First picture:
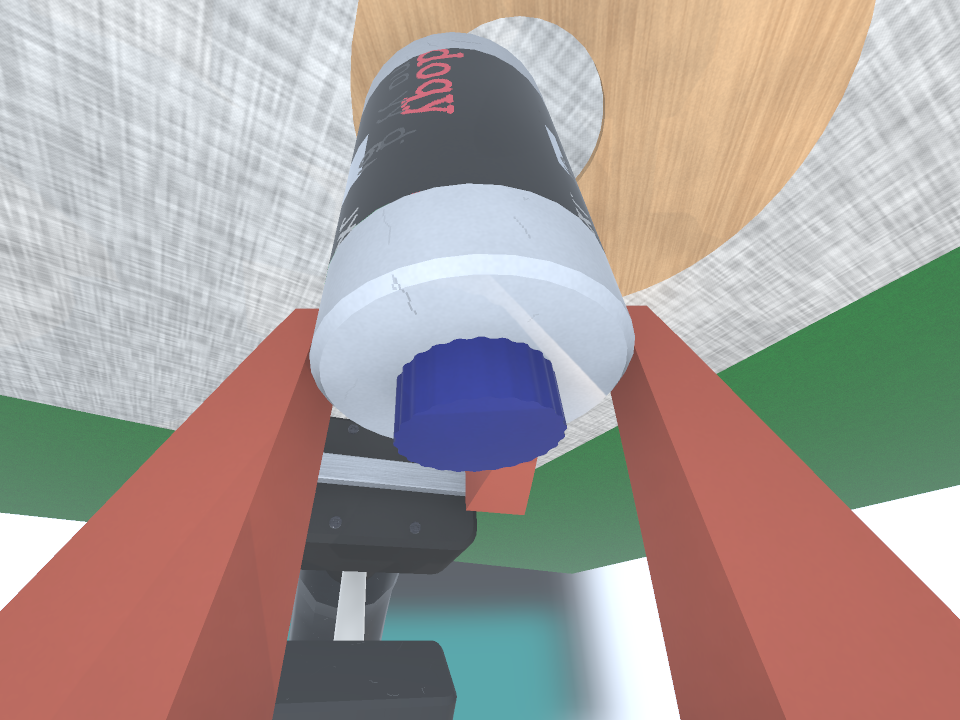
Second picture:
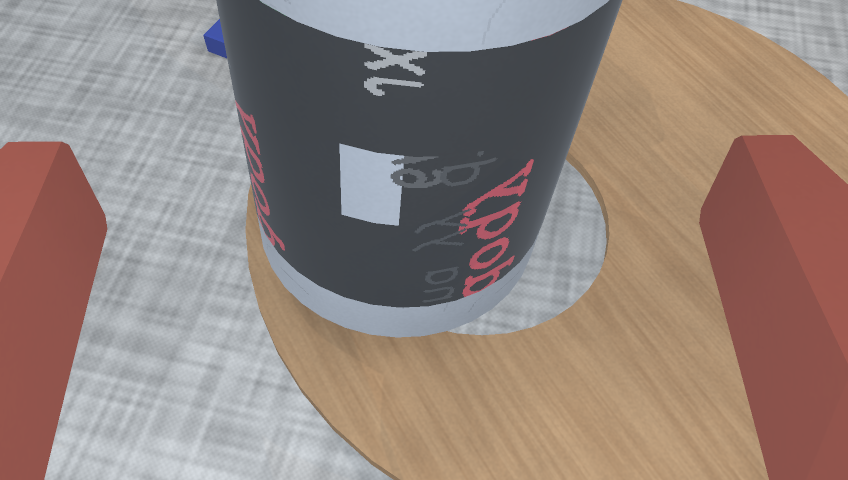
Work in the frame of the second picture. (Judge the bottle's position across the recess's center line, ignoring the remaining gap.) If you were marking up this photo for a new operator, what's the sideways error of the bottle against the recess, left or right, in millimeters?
Left, 19 mm

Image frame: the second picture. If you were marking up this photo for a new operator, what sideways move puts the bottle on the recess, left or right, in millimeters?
Right, 19 mm

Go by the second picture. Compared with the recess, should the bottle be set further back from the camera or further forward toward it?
Further back

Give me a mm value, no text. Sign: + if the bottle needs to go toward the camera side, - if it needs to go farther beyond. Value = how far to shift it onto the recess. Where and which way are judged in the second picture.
-8

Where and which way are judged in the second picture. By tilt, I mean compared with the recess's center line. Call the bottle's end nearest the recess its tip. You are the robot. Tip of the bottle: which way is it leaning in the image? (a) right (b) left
b
